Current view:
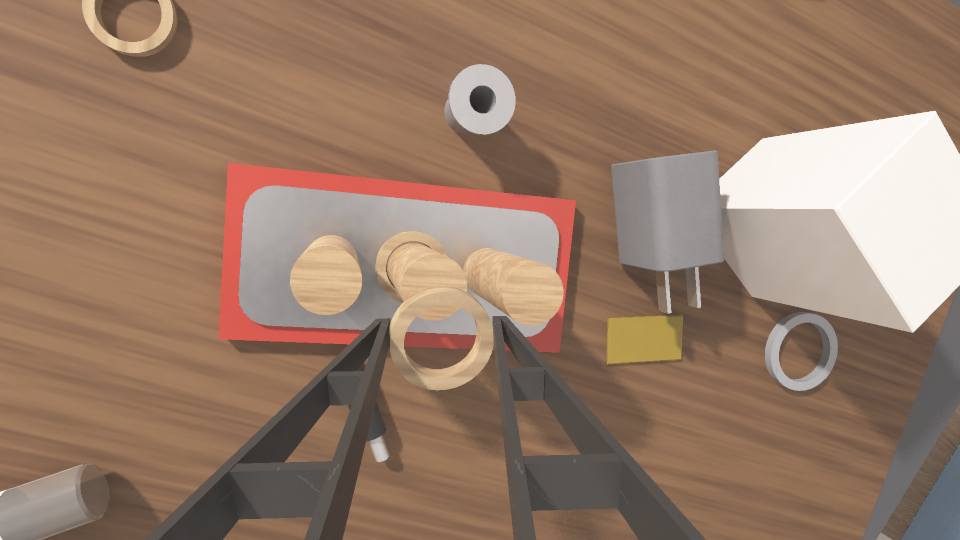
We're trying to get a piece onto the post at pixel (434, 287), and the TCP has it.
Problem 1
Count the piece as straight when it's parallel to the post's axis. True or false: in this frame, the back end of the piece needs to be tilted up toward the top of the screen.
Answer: True

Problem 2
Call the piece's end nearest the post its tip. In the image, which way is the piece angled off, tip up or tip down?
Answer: Tip up

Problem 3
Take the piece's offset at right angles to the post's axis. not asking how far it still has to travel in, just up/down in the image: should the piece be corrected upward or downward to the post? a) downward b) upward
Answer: b

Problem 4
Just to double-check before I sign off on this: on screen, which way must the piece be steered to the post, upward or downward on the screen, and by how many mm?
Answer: Upward, 10.5 mm

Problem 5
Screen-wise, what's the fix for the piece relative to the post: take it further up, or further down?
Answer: Take it further up on the screen.
